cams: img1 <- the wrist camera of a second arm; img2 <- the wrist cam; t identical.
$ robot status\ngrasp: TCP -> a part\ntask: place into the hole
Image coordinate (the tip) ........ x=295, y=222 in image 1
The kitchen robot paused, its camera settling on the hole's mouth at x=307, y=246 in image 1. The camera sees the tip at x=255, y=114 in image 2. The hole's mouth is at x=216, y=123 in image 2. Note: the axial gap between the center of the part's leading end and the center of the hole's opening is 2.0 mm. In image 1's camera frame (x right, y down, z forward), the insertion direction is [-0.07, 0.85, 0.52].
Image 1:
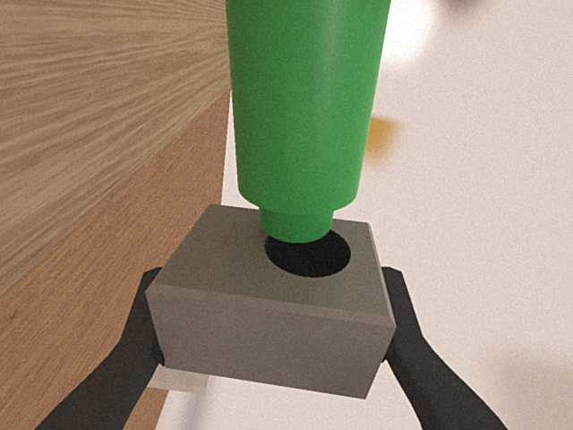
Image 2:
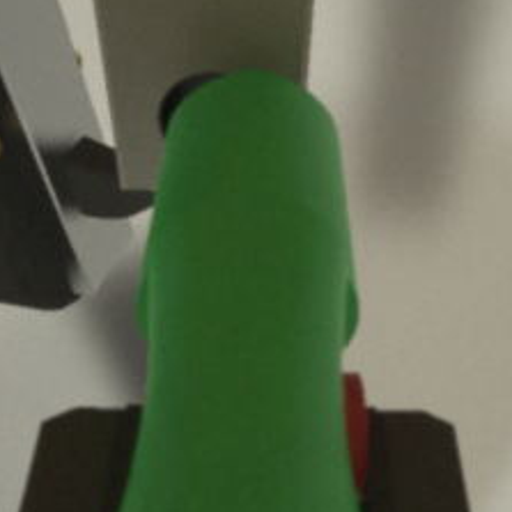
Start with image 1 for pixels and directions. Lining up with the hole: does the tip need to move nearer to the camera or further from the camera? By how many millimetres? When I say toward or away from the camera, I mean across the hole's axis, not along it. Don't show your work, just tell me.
nearer, 6.2 mm
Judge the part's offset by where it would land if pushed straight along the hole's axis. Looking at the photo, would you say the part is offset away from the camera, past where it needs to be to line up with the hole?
Yes
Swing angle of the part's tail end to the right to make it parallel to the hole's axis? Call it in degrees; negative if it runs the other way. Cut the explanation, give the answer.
3
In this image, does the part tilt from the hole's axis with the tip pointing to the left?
no
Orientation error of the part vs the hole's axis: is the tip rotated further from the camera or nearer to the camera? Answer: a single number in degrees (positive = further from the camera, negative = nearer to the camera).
0
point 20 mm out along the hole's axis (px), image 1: x=319, y=159
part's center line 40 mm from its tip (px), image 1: x=306, y=13
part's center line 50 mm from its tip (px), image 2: x=246, y=368
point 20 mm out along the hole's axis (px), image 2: x=208, y=205
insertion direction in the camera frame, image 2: [-0.03, -0.71, 0.70]
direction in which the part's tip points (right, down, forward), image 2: [-0.04, -0.68, 0.73]
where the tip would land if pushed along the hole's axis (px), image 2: x=255, y=107
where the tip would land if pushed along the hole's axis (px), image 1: x=294, y=229
